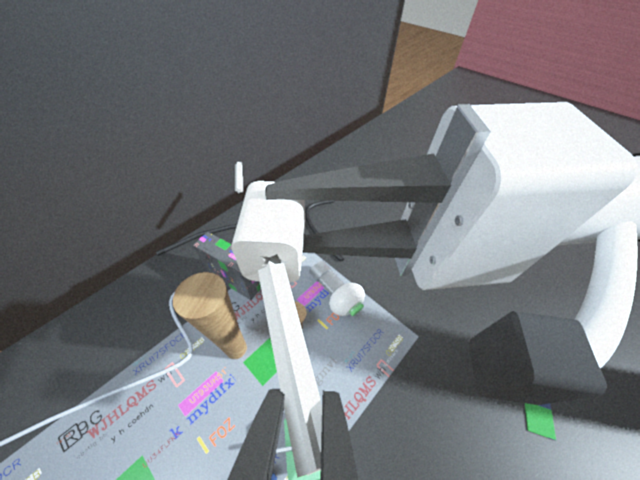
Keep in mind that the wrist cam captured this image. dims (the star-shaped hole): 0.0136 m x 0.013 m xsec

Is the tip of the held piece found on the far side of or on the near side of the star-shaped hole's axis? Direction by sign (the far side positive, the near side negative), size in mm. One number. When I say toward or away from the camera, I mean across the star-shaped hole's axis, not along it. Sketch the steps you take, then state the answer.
Tip at (271, 269), star-shaped hole at (273, 261)
Gap along the axis ≈ 2.3 mm
Pushed straight in, it lands at (272, 265)
Its miss has a component of 3.8 px to the far side
Scale that way ≈ 1.09 px/mm
Offset = 3.8 / 1.09 = 3.5 mm
Answer: 3.5

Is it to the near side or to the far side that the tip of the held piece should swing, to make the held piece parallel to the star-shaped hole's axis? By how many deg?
11 degrees to the near side

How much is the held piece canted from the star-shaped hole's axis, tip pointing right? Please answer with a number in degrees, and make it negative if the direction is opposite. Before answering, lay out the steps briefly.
Tip at (271, 269)
50 mm back along its center line: (297, 379)
If it were straight, that would be at (251, 390)
The difference has a component of 42.0 px right
At about 2.83 px/mm, that's 42.0 / 2.83 = 14.8 mm
Its rear end leans asin(14.8 / 50) = 17° that way, so its tip points left
Answer: -17

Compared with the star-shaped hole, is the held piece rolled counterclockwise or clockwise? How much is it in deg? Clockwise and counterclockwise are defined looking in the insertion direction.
22 degrees counterclockwise

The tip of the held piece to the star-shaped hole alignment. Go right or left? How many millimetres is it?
0.3 mm right

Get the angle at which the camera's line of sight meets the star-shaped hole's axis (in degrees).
59

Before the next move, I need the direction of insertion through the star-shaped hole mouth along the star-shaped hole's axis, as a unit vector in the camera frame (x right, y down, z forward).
[0.04, -0.81, 0.59]
